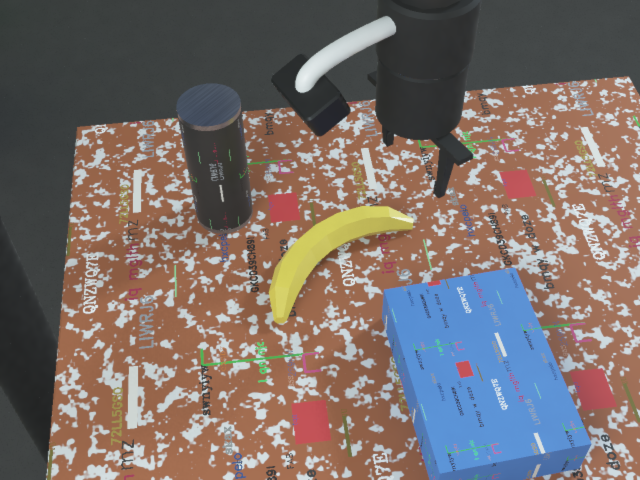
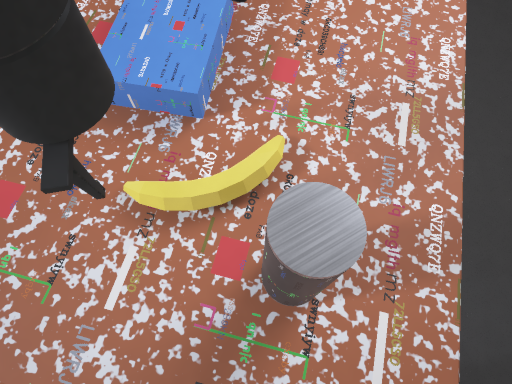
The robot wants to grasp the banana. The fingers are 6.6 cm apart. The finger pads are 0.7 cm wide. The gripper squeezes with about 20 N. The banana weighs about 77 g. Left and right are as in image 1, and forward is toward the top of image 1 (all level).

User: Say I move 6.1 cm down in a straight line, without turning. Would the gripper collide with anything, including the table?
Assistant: No
